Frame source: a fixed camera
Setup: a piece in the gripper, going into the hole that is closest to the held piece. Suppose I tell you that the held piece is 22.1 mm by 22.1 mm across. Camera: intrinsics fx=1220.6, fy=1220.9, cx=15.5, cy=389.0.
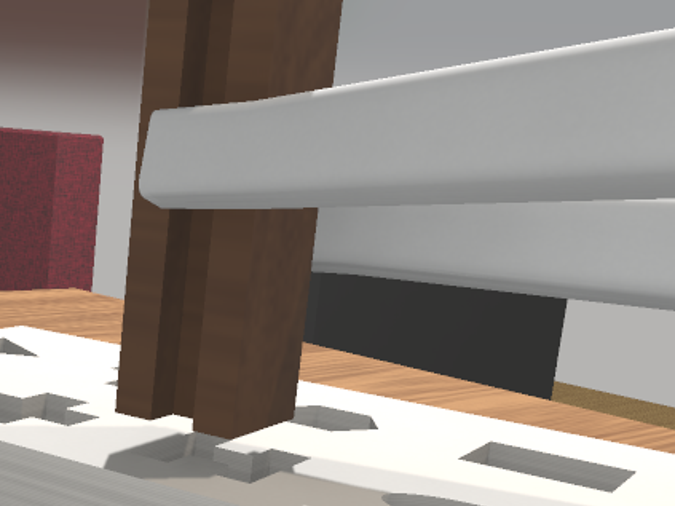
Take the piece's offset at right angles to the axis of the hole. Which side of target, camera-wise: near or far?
Far.
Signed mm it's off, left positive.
3 mm
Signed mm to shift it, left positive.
-3 mm
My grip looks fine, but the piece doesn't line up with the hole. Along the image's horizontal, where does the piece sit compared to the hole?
To the left of it.
